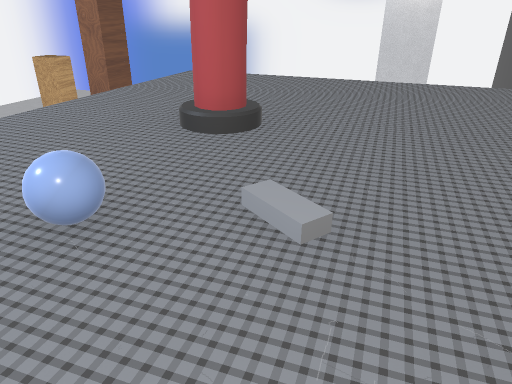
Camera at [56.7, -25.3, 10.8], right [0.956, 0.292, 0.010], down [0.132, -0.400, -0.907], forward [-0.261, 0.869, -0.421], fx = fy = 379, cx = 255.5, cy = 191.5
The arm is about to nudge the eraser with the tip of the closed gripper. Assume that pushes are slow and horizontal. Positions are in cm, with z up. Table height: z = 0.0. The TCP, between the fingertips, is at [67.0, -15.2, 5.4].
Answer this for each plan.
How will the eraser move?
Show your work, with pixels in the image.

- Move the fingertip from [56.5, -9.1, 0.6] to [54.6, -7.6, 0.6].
Center of mass: [283, 208]
Path: [347, 246] to [313, 225]
The line of the push goes through the center of mass.
That leaves almost no lever to turn it.
Answer: It slides along with almost no turn.
